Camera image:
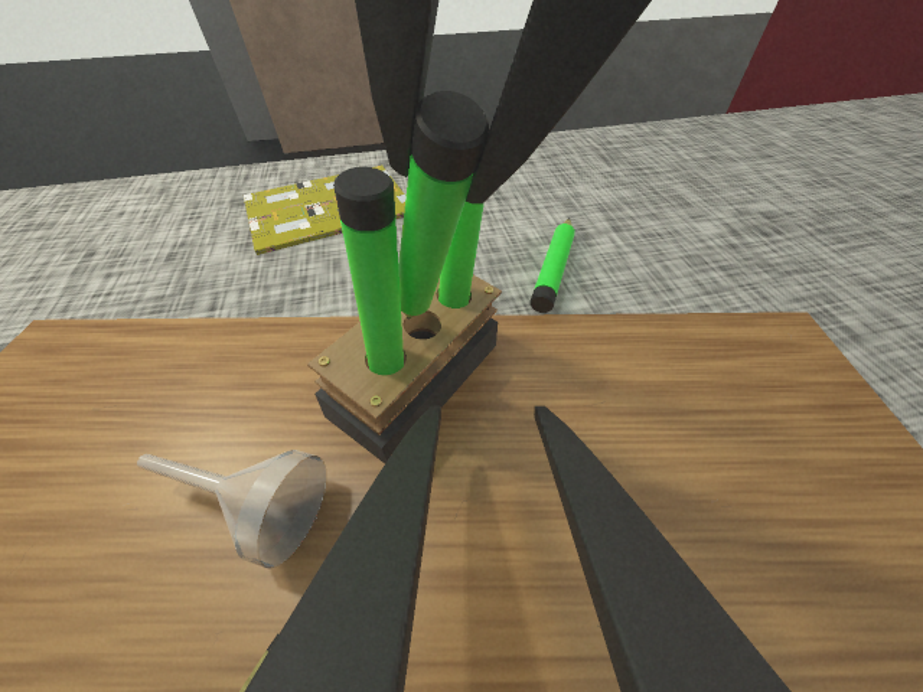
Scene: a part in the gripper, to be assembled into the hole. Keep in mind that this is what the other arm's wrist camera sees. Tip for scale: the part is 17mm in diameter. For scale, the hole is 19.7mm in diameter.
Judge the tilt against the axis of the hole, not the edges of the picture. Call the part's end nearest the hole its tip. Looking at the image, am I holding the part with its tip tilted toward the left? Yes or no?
Yes

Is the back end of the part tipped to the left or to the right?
right

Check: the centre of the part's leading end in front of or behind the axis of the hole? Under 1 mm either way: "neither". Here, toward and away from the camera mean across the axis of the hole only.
Behind

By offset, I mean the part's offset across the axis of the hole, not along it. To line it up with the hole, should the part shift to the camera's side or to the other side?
the camera's side

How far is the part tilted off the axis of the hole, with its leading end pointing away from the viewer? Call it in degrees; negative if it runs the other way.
18

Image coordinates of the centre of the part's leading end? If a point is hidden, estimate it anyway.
(408, 317)

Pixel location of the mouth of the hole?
(422, 324)

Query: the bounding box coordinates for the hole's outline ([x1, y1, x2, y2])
[403, 309, 441, 339]

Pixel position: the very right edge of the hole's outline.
(441, 324)

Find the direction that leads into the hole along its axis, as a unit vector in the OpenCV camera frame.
[-0.09, 0.59, 0.81]

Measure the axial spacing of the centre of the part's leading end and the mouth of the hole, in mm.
1.6

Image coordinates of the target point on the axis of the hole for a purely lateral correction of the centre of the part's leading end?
(422, 322)

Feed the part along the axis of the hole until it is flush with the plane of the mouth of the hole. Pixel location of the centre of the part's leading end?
(409, 319)

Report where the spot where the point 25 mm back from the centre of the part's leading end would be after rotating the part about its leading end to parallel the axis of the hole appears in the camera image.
(407, 282)

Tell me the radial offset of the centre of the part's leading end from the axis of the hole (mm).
7.6
